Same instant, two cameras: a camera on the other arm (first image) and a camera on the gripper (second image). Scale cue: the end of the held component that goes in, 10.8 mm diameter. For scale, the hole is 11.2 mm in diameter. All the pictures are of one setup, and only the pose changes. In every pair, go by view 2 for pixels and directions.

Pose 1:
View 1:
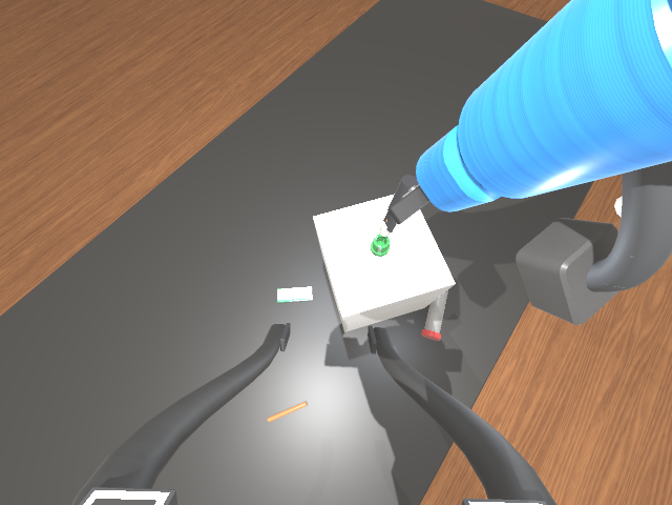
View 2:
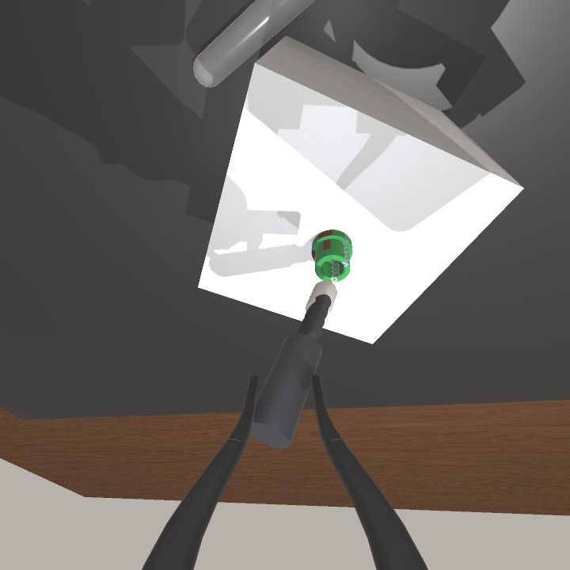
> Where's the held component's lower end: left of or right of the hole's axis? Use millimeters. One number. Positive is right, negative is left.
-2.8
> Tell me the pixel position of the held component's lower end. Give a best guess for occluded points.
(326, 287)
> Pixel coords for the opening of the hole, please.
(332, 269)
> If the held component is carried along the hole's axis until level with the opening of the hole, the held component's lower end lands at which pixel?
(326, 271)

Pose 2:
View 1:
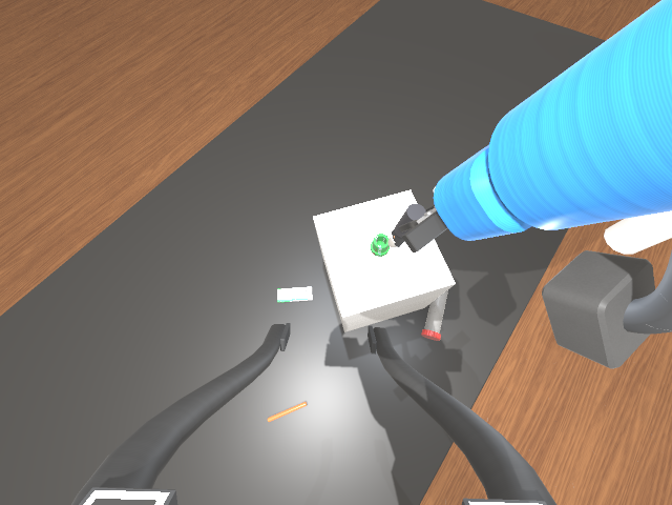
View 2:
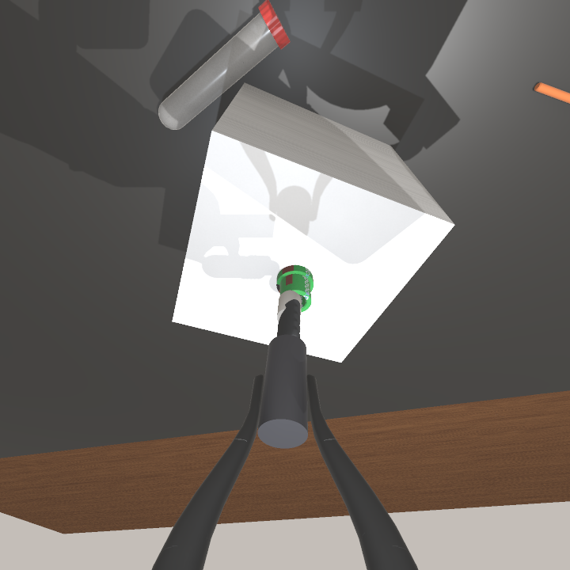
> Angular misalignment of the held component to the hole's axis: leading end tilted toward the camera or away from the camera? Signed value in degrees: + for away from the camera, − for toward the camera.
7.7
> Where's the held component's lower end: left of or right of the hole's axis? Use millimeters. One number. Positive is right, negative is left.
-2.7
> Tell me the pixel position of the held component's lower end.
(290, 297)
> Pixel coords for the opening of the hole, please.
(295, 302)
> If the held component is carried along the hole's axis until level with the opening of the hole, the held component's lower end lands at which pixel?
(290, 285)

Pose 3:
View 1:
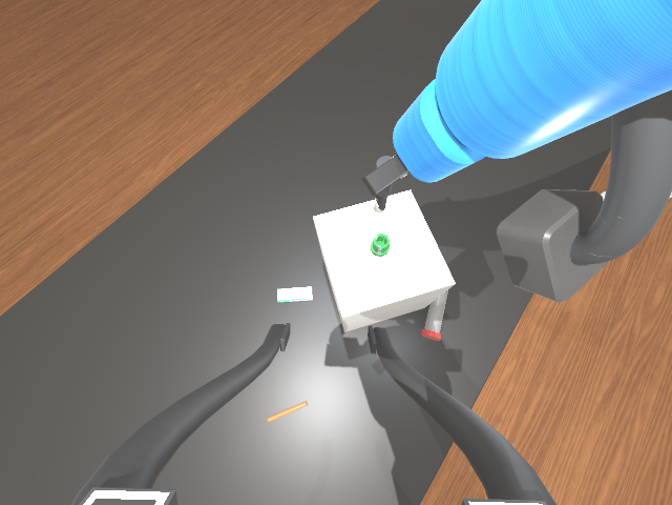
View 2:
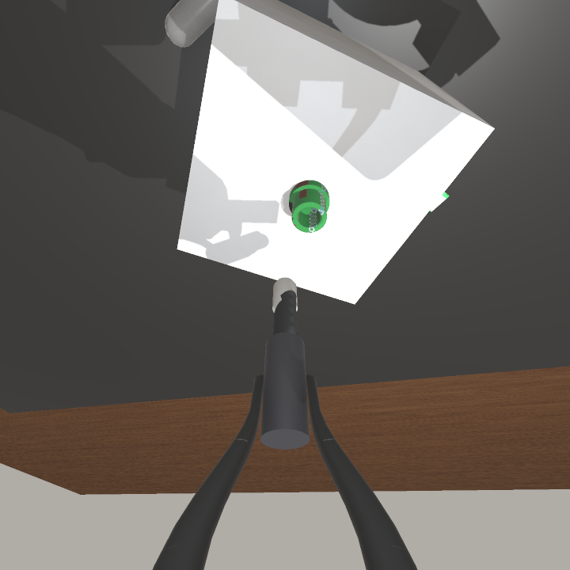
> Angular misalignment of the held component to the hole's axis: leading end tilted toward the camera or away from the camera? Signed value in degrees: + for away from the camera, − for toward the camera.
1.6
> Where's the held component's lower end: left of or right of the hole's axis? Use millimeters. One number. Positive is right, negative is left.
-10.3
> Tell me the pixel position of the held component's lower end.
(285, 284)
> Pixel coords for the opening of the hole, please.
(309, 218)
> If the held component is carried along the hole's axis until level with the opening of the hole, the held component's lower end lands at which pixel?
(287, 250)
